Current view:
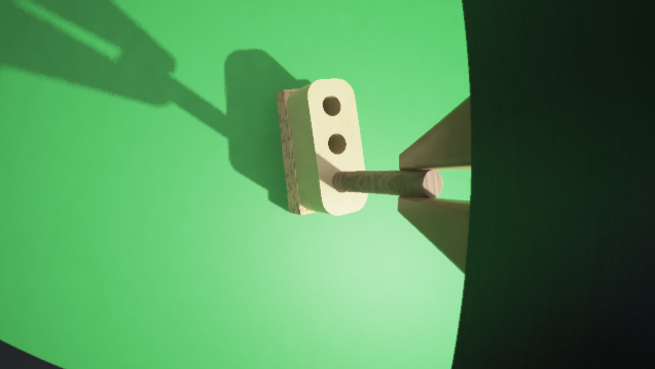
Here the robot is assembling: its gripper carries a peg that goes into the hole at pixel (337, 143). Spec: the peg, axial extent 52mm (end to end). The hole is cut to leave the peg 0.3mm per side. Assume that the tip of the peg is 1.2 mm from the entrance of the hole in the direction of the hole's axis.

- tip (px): [340, 181]
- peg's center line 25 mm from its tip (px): [378, 182]
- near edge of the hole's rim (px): [328, 144]
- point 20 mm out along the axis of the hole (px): [365, 139]
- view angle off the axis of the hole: 31 degrees
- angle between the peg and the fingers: 13 degrees
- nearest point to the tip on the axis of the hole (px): [338, 143]
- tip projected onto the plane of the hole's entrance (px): [339, 181]
